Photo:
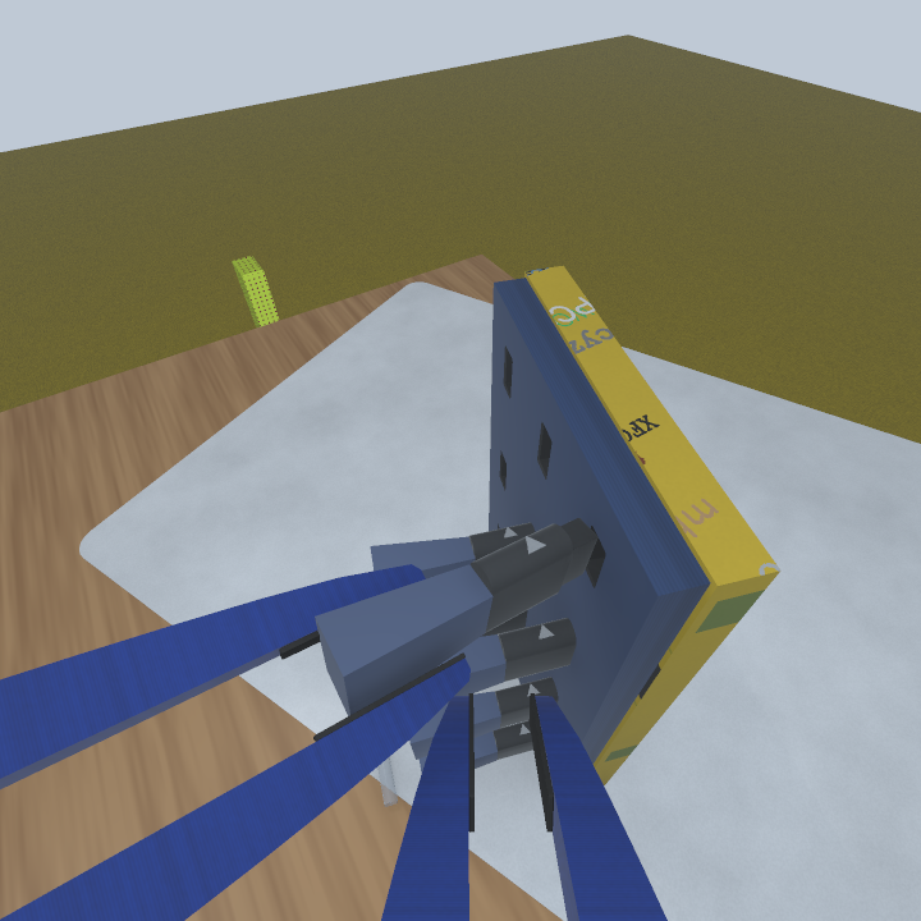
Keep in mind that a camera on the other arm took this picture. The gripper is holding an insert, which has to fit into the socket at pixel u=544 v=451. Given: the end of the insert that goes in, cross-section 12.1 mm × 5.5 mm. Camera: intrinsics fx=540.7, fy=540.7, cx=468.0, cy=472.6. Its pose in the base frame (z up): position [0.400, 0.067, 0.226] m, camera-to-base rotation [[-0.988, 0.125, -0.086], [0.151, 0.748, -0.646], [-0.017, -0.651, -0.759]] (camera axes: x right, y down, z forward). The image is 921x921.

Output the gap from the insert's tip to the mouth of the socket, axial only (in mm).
2 mm
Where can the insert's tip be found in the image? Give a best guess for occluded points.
(582, 545)
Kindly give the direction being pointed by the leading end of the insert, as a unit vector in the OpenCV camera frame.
[0.84, -0.33, 0.43]
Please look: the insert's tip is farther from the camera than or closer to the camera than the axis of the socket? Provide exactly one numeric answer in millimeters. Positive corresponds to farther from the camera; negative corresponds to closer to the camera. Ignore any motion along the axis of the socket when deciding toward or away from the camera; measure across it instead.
-17
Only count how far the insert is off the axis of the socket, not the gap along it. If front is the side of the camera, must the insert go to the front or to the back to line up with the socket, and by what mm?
To the back, 17 mm.
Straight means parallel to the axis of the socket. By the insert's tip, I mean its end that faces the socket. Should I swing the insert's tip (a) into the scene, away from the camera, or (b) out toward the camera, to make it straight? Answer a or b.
b
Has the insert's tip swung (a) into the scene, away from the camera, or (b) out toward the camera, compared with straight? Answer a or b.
a
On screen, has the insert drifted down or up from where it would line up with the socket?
Down
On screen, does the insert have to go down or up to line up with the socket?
Up
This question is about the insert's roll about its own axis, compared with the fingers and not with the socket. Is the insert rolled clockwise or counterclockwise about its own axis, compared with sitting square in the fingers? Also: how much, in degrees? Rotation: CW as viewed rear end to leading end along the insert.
counterclockwise, 21 degrees
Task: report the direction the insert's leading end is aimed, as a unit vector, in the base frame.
[-0.91, -0.40, -0.12]
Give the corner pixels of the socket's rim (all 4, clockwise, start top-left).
(542, 423), (551, 441), (545, 478), (537, 460)
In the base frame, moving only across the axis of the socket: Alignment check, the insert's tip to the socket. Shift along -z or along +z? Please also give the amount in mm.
-z, 1 mm
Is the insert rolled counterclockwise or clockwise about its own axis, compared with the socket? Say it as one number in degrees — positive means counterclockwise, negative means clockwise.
2
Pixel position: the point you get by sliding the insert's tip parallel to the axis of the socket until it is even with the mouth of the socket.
(589, 544)
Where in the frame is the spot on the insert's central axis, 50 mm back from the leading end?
(342, 669)
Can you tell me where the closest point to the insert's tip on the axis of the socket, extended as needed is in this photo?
(537, 452)
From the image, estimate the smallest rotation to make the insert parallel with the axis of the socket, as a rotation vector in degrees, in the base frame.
[-1, 7, -18]
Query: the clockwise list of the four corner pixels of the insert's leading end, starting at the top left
(580, 518), (598, 537), (583, 572), (567, 553)
